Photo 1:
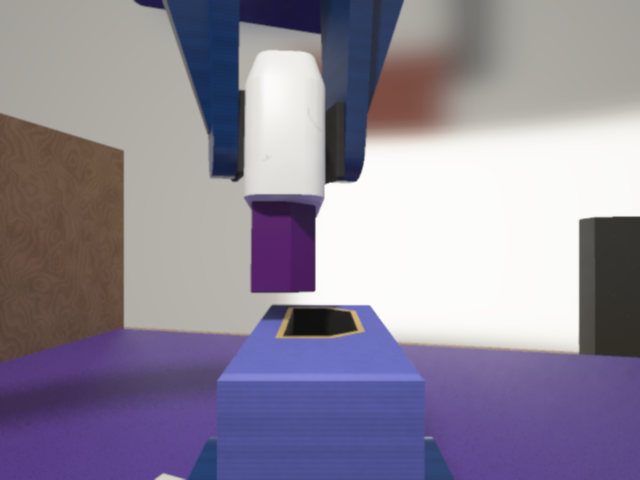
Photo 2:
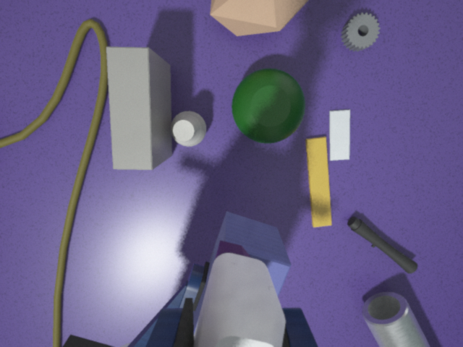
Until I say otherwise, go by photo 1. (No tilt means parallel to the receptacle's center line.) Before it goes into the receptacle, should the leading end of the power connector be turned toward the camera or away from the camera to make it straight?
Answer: away
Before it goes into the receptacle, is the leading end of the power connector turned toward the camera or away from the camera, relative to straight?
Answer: toward
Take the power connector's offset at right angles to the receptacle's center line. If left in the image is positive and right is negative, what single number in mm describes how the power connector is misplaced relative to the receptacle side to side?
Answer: +6 mm
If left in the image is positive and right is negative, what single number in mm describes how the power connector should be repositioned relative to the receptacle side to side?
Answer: -6 mm
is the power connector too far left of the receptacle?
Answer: yes
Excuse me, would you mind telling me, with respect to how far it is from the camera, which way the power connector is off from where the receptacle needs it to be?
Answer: Too far from the camera
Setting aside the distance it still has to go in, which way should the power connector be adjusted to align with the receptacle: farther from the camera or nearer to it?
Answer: Nearer
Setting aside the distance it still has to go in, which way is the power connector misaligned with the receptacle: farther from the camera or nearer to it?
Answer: Farther
